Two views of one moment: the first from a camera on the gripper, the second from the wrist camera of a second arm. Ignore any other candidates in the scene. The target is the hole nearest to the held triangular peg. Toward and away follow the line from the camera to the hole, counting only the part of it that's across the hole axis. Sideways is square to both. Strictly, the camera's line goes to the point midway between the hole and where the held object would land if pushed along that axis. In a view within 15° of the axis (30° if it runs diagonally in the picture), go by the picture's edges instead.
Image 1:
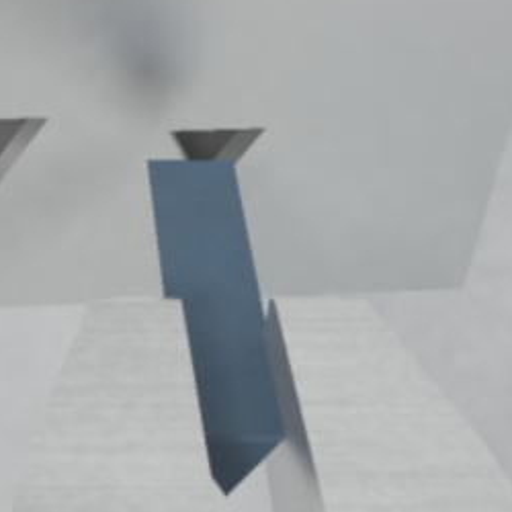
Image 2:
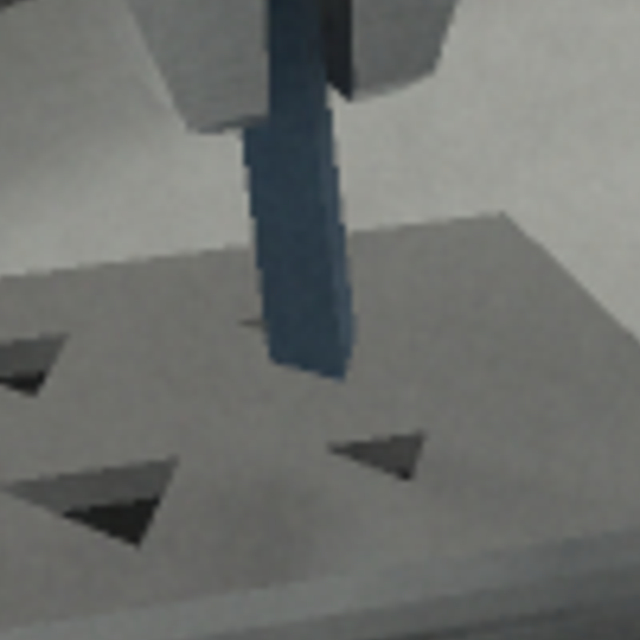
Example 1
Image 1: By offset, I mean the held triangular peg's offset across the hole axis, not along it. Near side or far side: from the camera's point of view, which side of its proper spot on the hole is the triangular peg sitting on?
Near side

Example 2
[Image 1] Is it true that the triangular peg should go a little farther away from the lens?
Yes

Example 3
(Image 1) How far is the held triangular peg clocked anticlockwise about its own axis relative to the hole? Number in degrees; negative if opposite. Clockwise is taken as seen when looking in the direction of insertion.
2

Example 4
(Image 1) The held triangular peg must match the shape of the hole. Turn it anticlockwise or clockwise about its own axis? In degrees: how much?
clockwise, 2°

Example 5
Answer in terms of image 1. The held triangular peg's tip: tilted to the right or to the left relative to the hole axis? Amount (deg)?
right, 6°

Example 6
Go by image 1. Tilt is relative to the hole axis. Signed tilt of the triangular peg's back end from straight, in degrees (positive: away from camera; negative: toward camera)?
-3°

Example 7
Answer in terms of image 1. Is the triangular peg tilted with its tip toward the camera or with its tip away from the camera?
It's tilted 3° with its tip away from the camera.
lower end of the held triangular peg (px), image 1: (187, 177)
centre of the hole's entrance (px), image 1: (213, 153)
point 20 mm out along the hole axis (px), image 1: (267, 293)
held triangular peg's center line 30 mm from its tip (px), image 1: (226, 421)
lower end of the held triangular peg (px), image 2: (323, 363)
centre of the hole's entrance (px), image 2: (386, 453)
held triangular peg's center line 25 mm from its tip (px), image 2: (289, 71)
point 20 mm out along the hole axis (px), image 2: (390, 223)
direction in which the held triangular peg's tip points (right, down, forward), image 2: [0.07, 0.82, 0.57]
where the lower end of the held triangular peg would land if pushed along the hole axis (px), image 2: (322, 446)
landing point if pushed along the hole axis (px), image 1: (170, 129)

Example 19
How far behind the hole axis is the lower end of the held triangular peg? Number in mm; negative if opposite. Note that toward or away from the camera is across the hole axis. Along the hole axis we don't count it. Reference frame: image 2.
1.1
